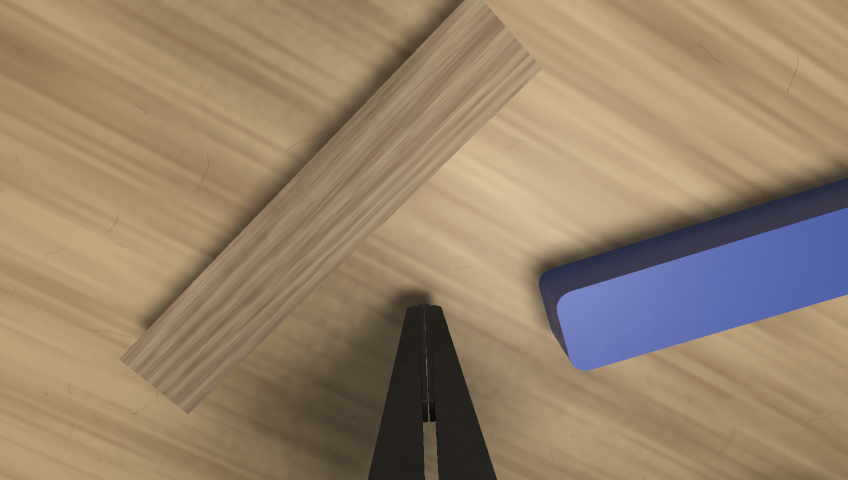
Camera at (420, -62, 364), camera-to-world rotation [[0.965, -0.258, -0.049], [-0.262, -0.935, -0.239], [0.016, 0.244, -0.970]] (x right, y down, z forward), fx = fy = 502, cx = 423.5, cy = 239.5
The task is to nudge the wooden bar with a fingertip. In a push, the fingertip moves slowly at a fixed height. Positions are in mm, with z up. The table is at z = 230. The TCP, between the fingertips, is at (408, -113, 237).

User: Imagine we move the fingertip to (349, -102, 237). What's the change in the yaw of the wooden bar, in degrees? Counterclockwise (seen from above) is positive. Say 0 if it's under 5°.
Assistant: -13

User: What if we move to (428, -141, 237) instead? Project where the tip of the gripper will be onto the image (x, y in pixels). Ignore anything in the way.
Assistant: (519, 385)
